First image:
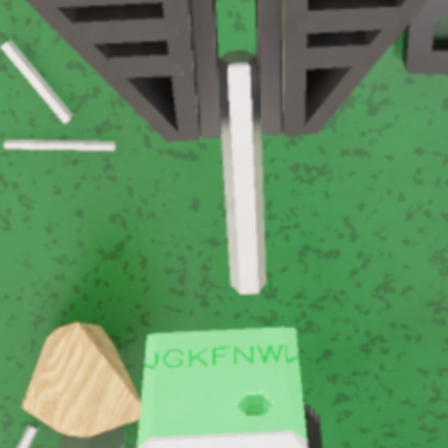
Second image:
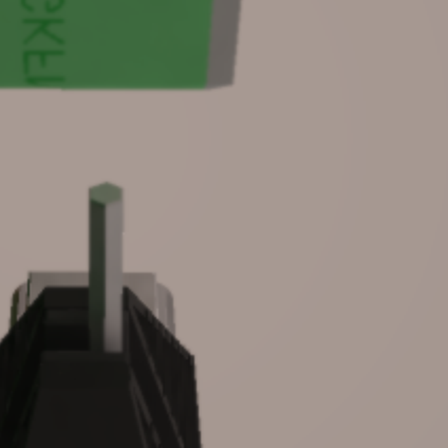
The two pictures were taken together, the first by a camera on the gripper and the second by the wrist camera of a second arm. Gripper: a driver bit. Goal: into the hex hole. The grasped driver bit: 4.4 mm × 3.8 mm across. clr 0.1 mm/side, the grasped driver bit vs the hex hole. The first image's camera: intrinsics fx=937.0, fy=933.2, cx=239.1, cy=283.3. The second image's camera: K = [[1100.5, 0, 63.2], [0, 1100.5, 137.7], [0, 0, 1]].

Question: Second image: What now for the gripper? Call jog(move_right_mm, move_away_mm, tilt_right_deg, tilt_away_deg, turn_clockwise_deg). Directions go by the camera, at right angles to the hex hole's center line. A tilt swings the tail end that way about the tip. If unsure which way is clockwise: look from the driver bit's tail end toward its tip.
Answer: jog(3.9, 0.2, 0, 0, 2)
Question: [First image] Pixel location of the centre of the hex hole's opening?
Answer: [254, 403]
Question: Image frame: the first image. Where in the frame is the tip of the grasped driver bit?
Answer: [248, 285]
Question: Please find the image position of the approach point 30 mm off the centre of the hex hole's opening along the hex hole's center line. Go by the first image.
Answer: [244, 217]
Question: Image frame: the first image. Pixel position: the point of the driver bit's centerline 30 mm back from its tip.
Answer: [238, 63]
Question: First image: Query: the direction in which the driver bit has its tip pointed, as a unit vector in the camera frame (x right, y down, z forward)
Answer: [0.04, 0.78, 0.62]
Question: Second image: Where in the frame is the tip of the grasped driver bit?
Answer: [106, 193]
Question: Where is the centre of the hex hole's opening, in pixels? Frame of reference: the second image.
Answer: [147, 62]
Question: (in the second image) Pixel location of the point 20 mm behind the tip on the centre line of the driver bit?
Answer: [105, 320]
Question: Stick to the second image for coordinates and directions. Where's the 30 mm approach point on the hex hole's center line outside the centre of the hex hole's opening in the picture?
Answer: [139, 277]
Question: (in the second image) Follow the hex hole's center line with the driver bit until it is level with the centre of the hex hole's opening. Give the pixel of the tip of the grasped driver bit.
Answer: [107, 62]
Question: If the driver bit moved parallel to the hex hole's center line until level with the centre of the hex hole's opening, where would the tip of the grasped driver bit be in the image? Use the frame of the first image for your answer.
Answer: [254, 383]
